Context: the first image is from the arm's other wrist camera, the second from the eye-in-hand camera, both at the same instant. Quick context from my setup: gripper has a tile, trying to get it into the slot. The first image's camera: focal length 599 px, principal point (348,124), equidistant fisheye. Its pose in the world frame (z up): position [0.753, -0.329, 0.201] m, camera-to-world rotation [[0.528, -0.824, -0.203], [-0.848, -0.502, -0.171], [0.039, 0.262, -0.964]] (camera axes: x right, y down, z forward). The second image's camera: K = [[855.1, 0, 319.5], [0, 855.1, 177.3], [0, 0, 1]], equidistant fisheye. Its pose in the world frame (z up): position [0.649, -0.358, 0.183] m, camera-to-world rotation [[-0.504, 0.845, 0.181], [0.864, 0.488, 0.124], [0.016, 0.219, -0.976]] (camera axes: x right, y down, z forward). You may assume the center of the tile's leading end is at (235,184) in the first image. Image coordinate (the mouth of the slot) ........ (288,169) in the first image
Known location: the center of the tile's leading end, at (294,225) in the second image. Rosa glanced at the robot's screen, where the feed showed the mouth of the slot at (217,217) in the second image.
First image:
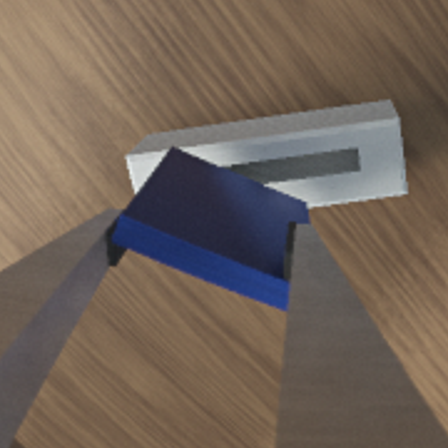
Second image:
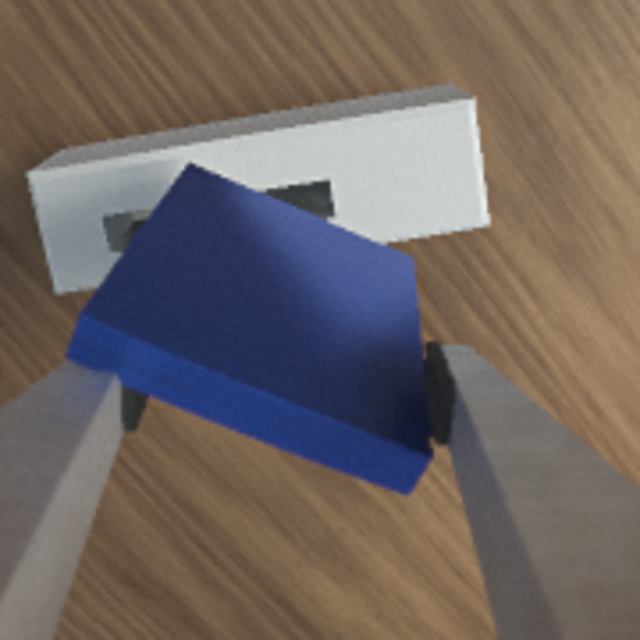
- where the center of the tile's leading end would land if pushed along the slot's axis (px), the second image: (295,210)
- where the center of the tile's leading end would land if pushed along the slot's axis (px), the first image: (240,172)
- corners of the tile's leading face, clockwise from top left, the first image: (172,145), (307,202), (298,220), (164,165)
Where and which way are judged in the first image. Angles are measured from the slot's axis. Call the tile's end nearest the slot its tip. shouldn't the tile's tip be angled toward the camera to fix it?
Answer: yes
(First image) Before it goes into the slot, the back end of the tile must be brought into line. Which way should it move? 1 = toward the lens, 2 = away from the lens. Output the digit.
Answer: 2
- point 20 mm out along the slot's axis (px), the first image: (283,193)
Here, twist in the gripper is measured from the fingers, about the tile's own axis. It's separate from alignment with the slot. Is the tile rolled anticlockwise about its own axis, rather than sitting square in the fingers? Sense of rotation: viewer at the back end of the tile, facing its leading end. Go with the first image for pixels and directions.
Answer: no
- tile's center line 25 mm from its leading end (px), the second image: (280,282)
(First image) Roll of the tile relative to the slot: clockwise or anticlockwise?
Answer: clockwise
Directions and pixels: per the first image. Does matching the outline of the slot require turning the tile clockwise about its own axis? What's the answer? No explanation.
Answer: no
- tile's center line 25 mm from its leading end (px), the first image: (229,211)
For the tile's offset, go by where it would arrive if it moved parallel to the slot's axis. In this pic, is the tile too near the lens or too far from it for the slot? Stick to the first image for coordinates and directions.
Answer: Too far
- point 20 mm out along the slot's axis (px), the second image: (205,248)
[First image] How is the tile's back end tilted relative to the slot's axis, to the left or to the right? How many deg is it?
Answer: 3° right
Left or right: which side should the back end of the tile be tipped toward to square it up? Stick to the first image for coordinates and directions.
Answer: Left
